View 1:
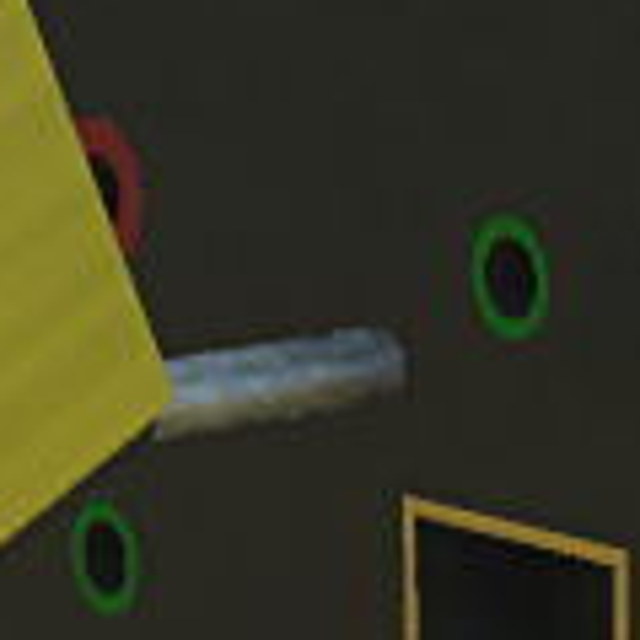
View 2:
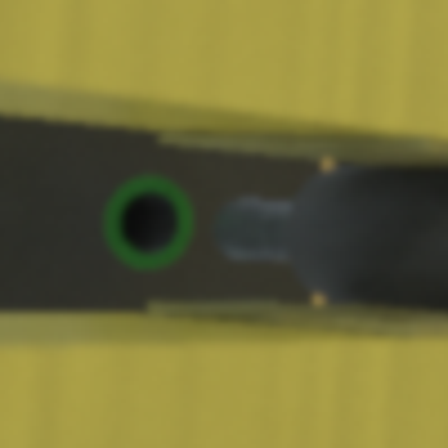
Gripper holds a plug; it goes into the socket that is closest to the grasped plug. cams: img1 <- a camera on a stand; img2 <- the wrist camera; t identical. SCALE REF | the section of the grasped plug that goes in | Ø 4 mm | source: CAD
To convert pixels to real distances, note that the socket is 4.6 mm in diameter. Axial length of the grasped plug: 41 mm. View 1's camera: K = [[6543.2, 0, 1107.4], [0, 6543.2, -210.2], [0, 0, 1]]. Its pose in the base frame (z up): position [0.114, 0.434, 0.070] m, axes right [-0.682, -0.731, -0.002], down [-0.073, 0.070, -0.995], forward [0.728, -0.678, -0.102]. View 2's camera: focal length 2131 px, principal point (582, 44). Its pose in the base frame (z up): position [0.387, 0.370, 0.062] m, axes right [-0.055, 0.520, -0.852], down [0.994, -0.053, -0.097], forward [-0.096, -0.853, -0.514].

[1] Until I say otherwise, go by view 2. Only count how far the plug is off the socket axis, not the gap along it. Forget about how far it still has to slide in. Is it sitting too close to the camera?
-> No

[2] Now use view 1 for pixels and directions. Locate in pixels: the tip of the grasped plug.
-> (389, 361)

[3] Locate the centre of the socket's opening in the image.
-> (511, 278)

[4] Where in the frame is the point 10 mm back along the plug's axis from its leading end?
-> (233, 387)

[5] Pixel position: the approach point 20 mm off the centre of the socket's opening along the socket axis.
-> (201, 325)

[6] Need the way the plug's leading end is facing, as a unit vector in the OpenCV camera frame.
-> [0.73, -0.07, 0.68]

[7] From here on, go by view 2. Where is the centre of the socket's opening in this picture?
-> (149, 222)

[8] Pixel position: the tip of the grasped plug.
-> (237, 229)

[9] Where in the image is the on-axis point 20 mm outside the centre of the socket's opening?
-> (258, 228)

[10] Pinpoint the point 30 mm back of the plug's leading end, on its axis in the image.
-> (438, 237)

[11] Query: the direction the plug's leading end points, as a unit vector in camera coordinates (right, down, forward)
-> [-0.52, 0.06, 0.85]

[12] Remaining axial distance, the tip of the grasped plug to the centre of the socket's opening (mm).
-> 8 mm

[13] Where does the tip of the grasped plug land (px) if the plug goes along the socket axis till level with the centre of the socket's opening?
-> (194, 226)

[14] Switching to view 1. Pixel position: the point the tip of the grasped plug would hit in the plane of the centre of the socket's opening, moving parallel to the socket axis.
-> (510, 342)

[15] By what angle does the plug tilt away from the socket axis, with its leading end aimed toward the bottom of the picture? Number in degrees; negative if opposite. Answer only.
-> 0
